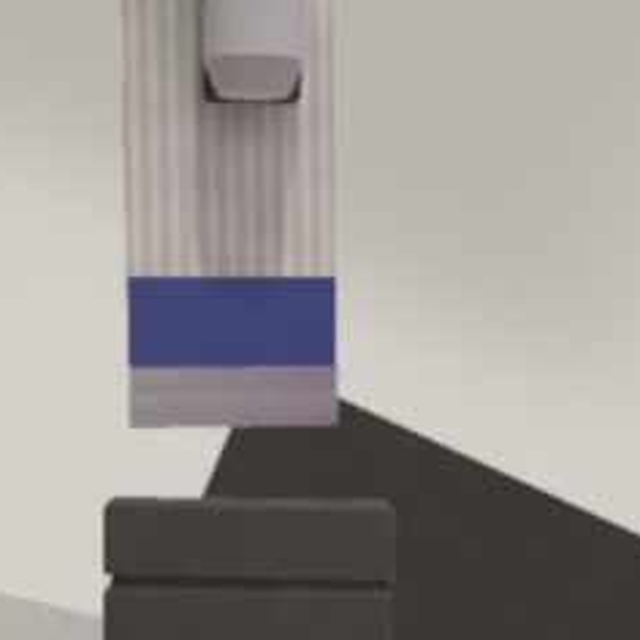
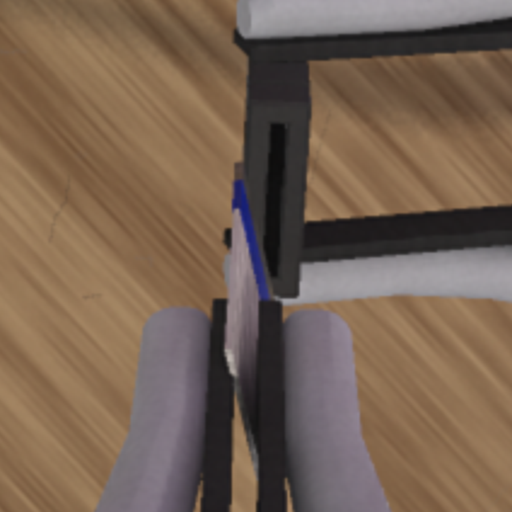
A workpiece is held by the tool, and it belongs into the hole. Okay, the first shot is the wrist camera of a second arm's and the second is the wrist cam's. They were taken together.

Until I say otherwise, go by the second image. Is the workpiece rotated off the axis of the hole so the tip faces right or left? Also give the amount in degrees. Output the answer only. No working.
right, 1°
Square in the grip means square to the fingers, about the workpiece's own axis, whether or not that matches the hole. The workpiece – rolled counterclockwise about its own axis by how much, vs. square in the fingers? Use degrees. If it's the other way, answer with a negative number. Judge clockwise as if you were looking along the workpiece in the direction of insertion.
13
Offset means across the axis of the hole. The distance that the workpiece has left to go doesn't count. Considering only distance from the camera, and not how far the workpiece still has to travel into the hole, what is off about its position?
It is too far from the camera
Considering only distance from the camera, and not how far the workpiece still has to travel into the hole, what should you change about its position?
Move it closer to the camera
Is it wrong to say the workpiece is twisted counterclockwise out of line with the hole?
No
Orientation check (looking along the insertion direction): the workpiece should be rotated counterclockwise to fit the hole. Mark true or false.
False
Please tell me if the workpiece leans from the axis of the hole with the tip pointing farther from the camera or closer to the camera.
closer
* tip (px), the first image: [234, 426]
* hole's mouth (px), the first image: [249, 500]
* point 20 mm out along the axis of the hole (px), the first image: [255, 197]
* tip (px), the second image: [255, 234]
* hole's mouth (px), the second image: [274, 203]
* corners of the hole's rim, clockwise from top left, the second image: [270, 124], [287, 125], [277, 278], [261, 278]
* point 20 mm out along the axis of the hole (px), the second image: [275, 297]
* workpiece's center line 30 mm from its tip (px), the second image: [249, 407]
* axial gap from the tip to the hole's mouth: 4.9 mm
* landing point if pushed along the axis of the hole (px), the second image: [255, 213]
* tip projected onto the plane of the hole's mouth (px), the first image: [233, 498]
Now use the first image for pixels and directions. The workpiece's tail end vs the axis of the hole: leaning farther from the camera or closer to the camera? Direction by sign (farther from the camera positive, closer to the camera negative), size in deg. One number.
1
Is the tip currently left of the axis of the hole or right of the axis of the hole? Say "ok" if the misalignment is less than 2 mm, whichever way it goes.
ok
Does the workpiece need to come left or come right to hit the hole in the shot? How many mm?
Right, 1.1 mm
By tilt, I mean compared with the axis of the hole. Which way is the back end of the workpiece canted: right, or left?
It's canted left.
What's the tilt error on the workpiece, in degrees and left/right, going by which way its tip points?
2° right
